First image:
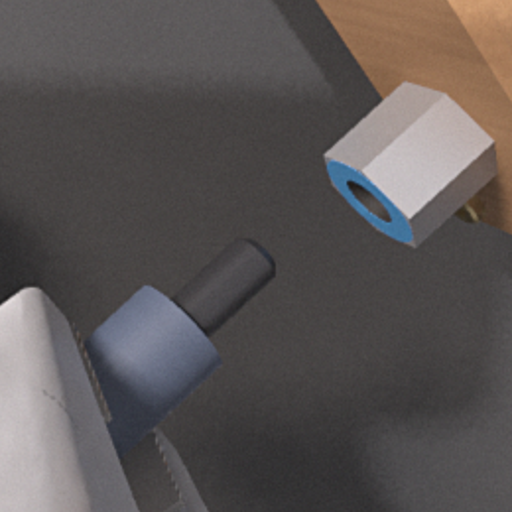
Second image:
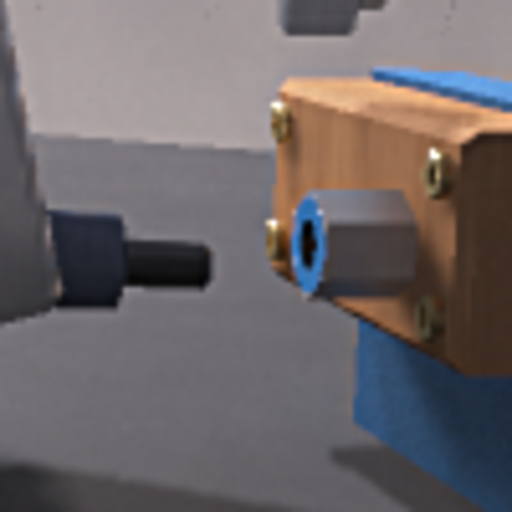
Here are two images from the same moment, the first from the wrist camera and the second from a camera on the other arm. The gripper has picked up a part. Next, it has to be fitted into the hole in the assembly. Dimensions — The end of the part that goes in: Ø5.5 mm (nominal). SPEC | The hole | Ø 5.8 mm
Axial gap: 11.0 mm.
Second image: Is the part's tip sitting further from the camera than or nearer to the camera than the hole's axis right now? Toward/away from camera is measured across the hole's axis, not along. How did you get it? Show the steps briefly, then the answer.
The second image: tip at (209, 266), hole at (308, 244)
The first image: tip at (261, 252), hole at (369, 201)
Let g be the gap along the axis, d the offset away from the second image's camera, and s the offset downward in the second image
s ≈ 2.5 mm
In the second image it looks 11.3 mm out along the axis: 0.95 g + 0.32 d = 11.3
In the first image it looks -3.5 mm across the axis (down is positive): -0.89 d - 0.45 s = -3.5
Solving: g = 11.0 mm, d = 2.7 mm
Answer: further
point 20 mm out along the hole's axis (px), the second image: (138, 245)
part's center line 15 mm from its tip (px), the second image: (80, 260)
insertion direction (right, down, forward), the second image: [0.96, 0.00, 0.27]
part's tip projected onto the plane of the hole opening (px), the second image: (301, 266)
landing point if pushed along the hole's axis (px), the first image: (341, 178)

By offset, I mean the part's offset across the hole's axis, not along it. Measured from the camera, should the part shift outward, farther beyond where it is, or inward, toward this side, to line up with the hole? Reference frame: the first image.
Inward

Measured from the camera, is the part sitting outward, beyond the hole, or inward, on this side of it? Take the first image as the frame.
Outward

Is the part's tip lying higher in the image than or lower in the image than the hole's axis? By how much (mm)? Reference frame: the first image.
higher, 3.5 mm
